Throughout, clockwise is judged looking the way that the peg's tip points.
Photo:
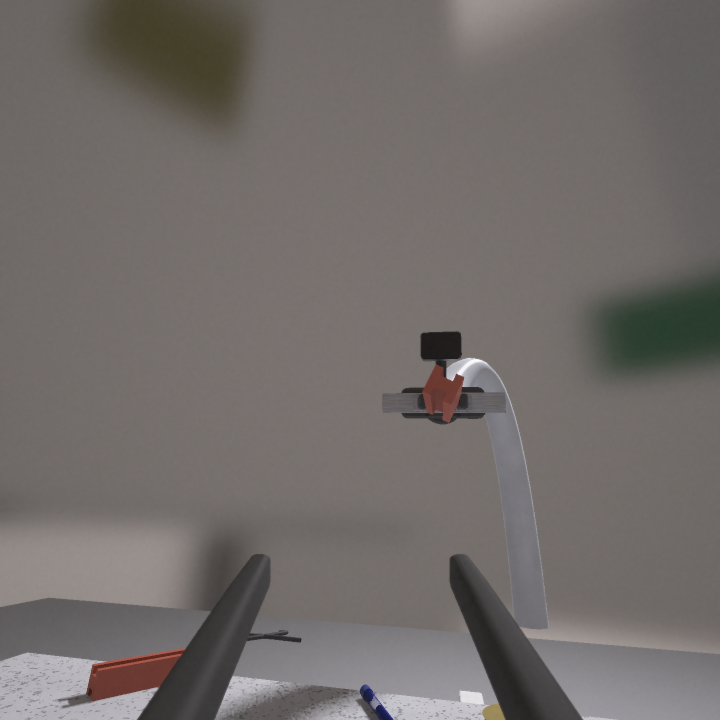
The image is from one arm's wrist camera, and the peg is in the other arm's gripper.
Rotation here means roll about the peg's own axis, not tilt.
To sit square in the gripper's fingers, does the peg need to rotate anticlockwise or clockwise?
Clockwise
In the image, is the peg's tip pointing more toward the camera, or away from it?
Toward
